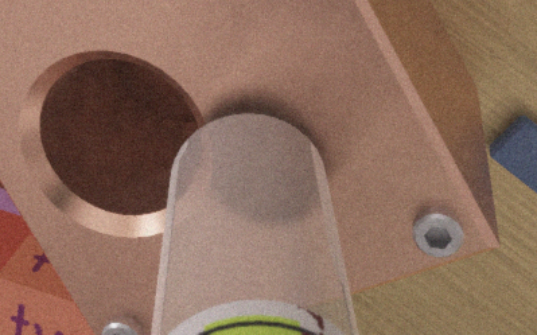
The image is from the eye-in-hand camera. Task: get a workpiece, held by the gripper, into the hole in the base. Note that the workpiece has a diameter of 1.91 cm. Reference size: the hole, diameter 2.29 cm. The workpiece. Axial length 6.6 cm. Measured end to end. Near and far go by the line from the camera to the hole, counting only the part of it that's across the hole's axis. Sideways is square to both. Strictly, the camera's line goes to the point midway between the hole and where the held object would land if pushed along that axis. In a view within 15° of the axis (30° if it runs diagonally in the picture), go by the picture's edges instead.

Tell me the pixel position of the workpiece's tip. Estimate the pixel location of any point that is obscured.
(247, 179)
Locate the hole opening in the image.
(113, 146)
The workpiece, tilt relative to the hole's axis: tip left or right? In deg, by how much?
Left, 12°
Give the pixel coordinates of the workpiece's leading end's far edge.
(217, 233)
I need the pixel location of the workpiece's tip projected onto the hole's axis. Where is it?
(107, 154)
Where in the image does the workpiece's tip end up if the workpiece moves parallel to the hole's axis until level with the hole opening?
(251, 170)
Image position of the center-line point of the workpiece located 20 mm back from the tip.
(252, 290)
